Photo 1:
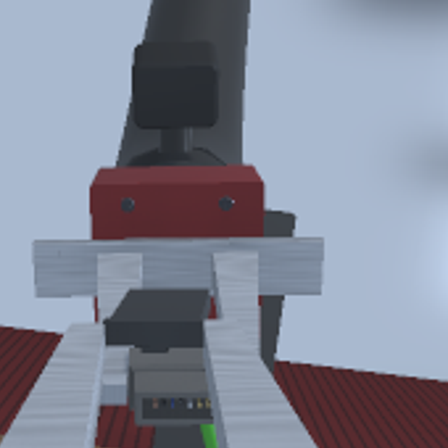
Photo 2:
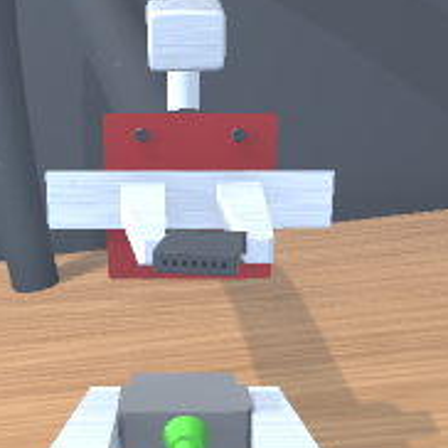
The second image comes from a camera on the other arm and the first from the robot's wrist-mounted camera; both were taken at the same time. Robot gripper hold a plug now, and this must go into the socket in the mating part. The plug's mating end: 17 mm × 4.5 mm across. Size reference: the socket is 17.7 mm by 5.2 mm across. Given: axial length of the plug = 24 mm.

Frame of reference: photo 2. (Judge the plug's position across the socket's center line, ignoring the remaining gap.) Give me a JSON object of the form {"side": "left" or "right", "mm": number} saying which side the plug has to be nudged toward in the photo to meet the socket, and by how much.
{"side": "left", "mm": 5.6}
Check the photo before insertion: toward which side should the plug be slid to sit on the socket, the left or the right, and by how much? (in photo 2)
The left, 5.6 mm
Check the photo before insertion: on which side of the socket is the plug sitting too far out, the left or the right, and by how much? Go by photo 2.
The right, 5.6 mm
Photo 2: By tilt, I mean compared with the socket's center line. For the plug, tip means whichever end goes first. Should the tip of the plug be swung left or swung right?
It should be swung right.
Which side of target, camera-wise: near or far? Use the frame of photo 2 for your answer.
Near.
